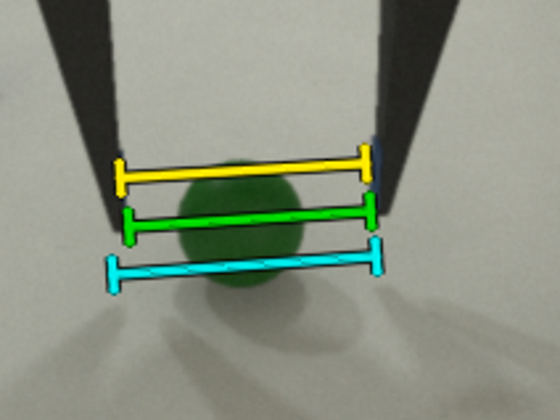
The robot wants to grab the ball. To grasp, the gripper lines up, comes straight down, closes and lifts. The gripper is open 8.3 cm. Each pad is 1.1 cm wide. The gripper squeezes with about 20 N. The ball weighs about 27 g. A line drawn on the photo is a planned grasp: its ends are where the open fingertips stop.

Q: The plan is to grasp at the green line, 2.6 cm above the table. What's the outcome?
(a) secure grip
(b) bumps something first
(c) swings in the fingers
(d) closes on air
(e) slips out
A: a
